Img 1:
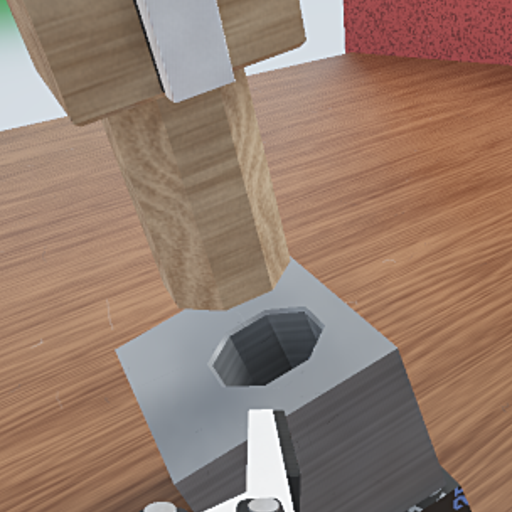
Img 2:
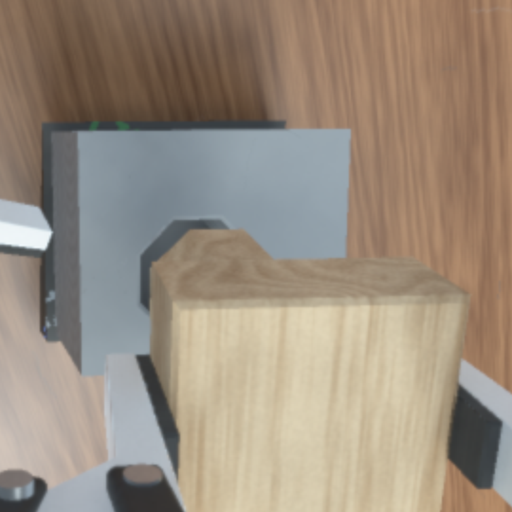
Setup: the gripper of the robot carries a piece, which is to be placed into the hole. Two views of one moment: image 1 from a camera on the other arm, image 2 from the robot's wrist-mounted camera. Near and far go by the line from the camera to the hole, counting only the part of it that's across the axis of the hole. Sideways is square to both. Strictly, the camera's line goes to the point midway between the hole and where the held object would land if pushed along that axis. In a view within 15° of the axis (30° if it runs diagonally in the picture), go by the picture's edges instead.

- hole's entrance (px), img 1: x=265, y=345
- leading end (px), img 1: x=226, y=273
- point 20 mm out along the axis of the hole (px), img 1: x=235, y=285
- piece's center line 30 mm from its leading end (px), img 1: x=190, y=157
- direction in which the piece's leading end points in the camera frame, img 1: [0.20, 0.75, 0.63]
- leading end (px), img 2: x=214, y=291
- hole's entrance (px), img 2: x=197, y=277
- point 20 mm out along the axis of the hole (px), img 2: x=221, y=291
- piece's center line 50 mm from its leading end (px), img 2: x=273, y=379
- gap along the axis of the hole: 25.7 mm
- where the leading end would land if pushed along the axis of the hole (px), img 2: x=183, y=274
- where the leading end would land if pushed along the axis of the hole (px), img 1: x=267, y=352
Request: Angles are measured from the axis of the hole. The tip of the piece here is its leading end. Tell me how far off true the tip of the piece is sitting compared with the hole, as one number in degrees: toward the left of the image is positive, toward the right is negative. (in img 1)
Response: 8°
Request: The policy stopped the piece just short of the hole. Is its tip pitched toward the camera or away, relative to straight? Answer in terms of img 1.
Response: Its tip is pitched away from the camera.
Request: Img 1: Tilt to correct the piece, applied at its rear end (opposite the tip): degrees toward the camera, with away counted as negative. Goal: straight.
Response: -4°
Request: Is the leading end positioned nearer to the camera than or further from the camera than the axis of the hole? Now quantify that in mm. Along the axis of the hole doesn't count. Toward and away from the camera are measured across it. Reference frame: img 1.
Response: nearer, 3.7 mm
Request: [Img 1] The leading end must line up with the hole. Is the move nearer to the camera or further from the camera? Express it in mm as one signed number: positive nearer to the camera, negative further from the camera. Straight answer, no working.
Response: -3.7
